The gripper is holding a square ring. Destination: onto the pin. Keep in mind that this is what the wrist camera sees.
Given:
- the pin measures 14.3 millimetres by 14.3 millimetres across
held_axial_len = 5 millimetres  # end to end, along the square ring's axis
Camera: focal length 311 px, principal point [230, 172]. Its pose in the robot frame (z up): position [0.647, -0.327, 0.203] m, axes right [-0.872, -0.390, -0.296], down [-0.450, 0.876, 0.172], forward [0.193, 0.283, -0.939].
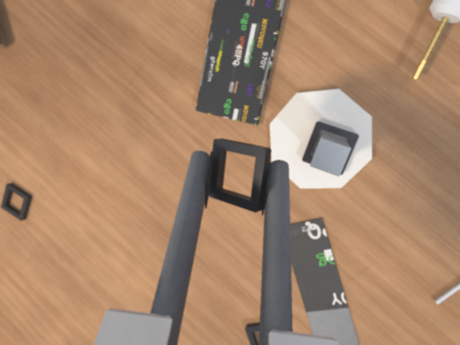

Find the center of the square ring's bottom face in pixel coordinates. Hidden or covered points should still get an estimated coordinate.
[241, 173]
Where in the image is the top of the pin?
[329, 157]
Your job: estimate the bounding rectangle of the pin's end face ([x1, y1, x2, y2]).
[309, 137, 351, 177]
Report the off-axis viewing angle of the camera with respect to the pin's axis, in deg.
7°
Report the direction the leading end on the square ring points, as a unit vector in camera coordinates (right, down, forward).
[0.60, -0.11, 0.79]
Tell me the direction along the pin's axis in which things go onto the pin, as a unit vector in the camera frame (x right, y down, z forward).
[0.30, -0.17, 0.94]
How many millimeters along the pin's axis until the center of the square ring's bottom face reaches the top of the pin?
Unclear from nearly end-on: roughly 18 to 35 mm. A look from the side would settle it.
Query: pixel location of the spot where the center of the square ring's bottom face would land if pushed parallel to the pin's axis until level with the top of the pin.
[255, 163]
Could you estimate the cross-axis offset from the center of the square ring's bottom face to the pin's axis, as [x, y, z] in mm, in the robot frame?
[-30.3, -18.5, 0.0]
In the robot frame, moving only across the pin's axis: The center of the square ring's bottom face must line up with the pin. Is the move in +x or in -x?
-x
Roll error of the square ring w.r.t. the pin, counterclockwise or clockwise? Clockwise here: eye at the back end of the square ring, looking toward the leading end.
counterclockwise
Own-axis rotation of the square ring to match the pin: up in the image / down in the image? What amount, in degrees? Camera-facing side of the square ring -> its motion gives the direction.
down, 11°
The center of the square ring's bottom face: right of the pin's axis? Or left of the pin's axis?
left
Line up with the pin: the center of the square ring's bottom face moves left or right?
right
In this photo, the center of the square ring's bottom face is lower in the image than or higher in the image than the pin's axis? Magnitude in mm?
lower, 4.5 mm
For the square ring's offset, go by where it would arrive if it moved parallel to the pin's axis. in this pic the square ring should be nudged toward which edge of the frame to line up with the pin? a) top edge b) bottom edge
a
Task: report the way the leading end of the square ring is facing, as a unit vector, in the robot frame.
[-0.32, -0.11, -0.94]
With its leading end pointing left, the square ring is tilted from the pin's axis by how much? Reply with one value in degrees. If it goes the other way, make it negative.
-20
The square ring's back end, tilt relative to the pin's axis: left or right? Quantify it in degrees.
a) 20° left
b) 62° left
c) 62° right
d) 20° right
a
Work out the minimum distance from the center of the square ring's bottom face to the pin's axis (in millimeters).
35.5 mm
